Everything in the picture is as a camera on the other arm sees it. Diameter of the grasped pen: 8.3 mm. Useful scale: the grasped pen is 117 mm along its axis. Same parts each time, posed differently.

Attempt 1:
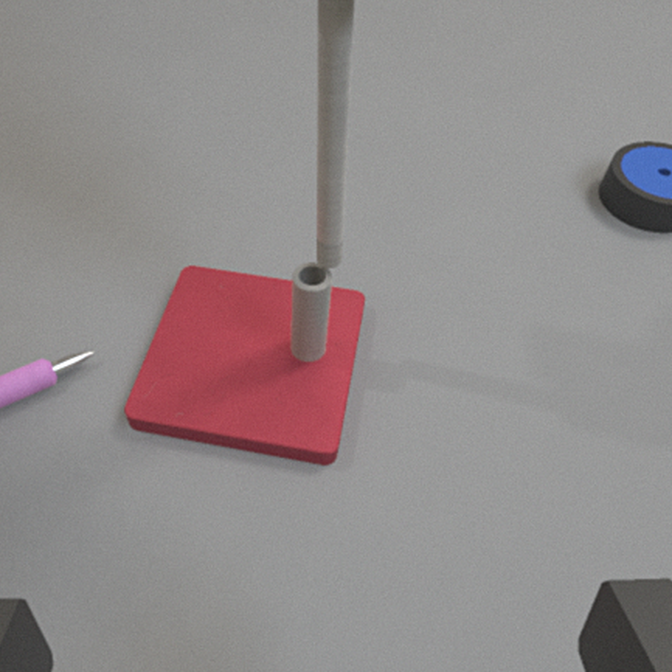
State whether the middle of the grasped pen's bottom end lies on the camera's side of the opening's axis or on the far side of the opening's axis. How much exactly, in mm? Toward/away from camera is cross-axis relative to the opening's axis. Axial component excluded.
far side, 5 mm
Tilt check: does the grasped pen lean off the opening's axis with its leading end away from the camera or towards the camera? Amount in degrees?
away, 2 deg
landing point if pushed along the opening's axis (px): (328, 266)
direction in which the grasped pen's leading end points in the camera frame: [0.04, 0.56, 0.83]
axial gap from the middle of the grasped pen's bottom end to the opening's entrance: 2 mm

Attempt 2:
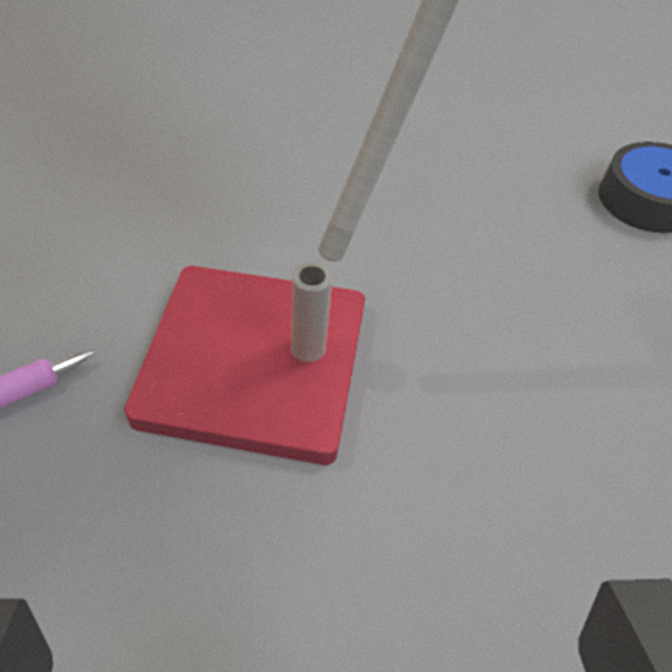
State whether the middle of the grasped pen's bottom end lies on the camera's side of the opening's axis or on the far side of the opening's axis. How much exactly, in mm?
camera's side, 1 mm
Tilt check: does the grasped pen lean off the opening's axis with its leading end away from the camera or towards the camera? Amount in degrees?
towards, 13 deg
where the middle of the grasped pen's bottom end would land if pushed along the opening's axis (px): (327, 279)
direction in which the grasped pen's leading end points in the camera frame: [-0.31, 0.70, 0.64]
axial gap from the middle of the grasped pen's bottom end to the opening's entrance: 11 mm

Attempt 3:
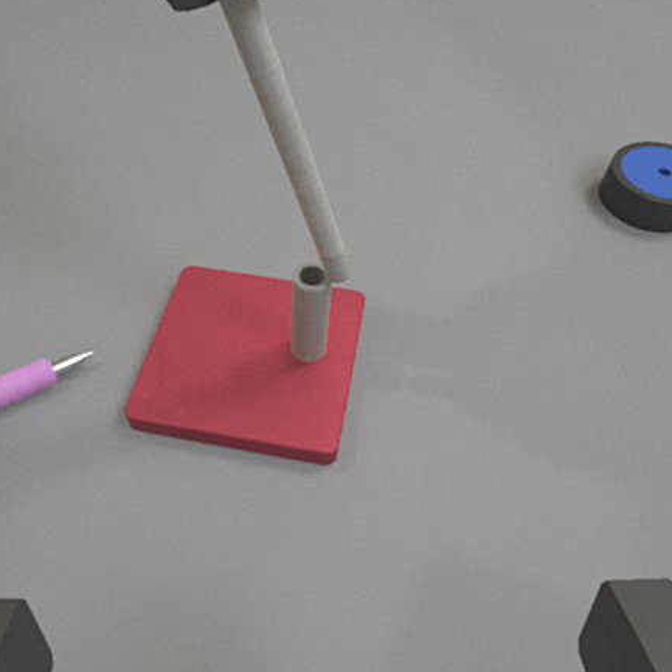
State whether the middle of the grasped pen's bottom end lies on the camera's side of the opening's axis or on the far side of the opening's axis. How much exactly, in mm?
camera's side, 2 mm
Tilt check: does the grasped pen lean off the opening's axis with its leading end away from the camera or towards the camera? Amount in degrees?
towards, 3 deg
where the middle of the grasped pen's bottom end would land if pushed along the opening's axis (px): (340, 281)
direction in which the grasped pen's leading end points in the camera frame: [0.34, 0.61, 0.71]
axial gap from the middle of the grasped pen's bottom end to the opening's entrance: 3 mm

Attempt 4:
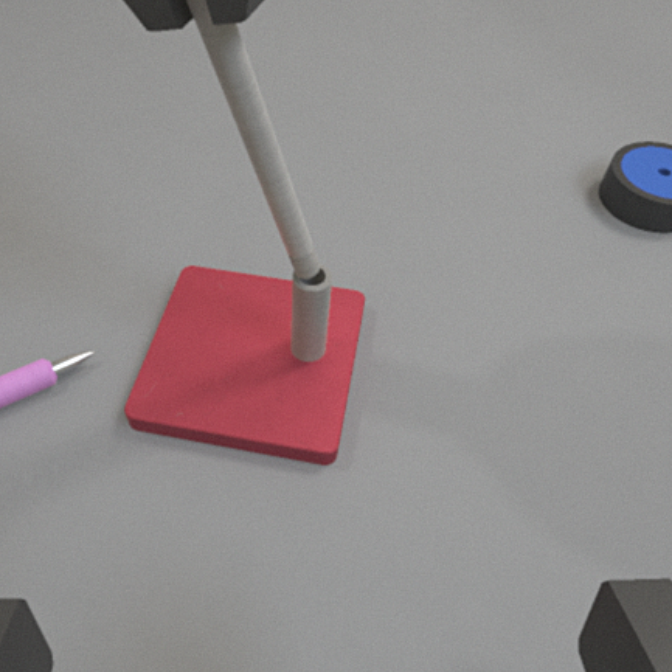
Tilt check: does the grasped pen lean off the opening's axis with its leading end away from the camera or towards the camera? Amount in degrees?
away, 6 deg
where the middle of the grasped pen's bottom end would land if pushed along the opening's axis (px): (307, 275)
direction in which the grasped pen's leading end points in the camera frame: [0.27, 0.49, 0.83]
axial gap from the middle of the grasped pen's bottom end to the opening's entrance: 2 mm

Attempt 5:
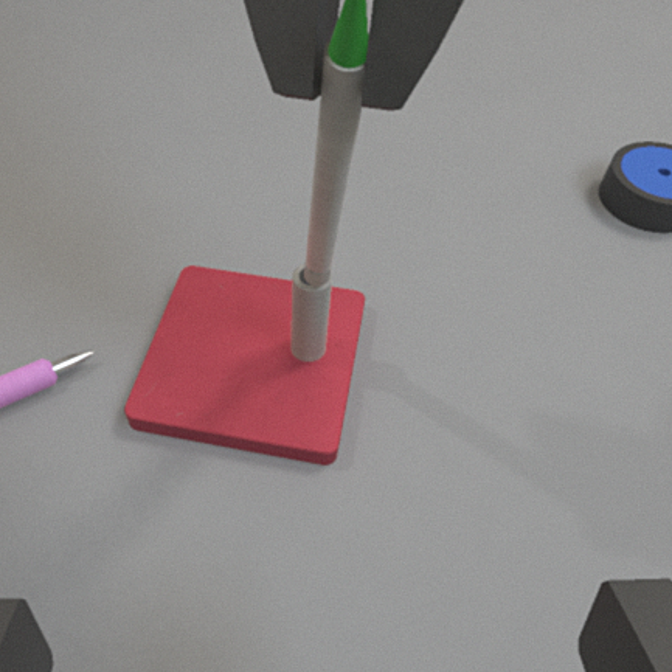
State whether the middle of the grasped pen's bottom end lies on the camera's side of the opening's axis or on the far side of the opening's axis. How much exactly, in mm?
camera's side, 3 mm
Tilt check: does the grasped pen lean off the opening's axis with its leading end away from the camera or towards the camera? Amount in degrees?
away, 22 deg
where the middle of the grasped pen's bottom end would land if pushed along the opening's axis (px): (316, 283)
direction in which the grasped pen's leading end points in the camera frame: [0.00, 0.24, 0.97]
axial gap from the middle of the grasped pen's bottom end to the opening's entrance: 4 mm

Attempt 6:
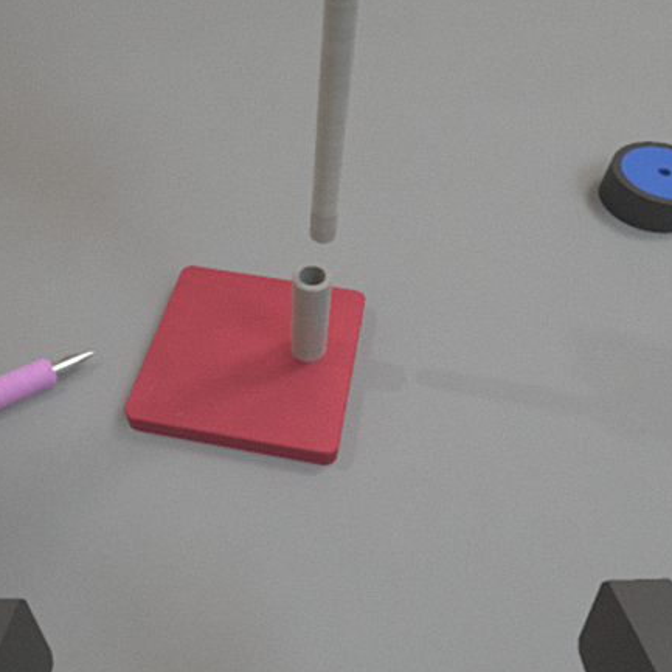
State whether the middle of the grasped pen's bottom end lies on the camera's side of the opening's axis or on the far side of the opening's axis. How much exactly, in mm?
far side, 3 mm
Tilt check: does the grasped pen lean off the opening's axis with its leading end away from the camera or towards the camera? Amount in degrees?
0 deg
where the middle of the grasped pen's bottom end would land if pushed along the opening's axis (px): (320, 270)
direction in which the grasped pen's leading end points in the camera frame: [-0.01, 0.58, 0.81]
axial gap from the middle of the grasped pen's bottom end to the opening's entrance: 15 mm

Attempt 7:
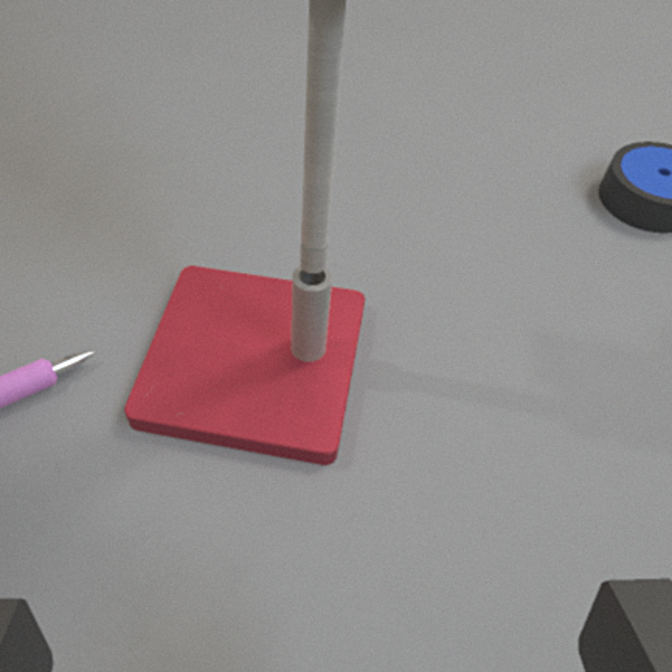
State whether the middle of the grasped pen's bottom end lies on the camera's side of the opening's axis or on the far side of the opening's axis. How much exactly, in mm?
0 mm
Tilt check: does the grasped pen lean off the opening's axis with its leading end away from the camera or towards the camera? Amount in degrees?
0 deg
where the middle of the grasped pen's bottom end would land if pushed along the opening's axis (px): (312, 275)
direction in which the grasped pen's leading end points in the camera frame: [0.00, 0.58, 0.81]
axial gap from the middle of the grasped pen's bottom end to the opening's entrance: 4 mm

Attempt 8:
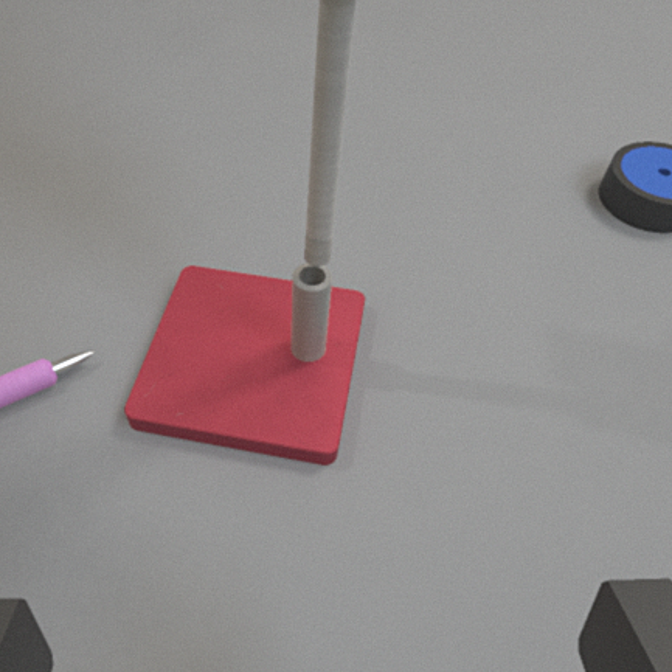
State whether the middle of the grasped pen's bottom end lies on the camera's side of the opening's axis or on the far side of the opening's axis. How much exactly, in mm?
camera's side, 1 mm
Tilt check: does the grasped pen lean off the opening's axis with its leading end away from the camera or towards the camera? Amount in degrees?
towards, 2 deg
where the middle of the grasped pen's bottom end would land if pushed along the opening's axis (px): (315, 277)
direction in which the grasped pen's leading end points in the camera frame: [-0.01, 0.62, 0.79]
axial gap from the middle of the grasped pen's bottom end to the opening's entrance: 8 mm
